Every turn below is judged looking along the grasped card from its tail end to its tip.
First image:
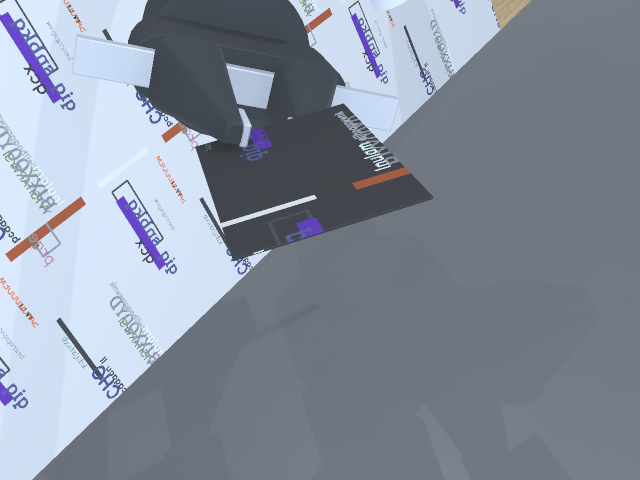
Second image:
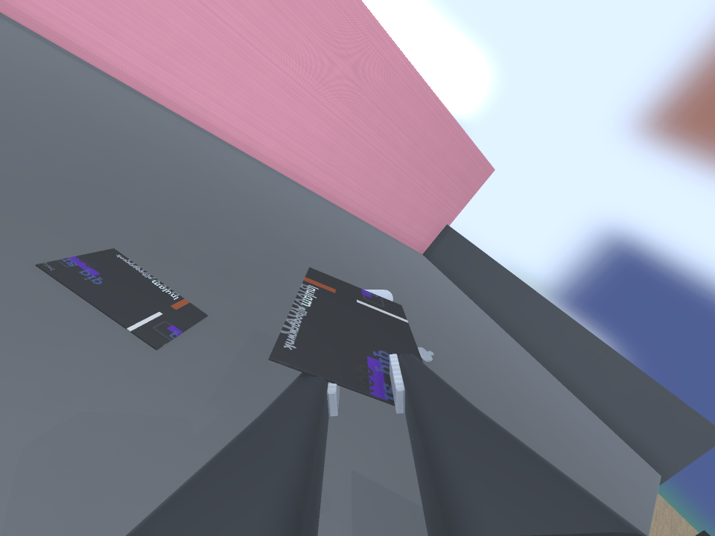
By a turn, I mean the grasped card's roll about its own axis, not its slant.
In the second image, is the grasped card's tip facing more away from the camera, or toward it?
away
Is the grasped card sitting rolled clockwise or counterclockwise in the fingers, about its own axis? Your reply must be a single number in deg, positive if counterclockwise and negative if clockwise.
-27
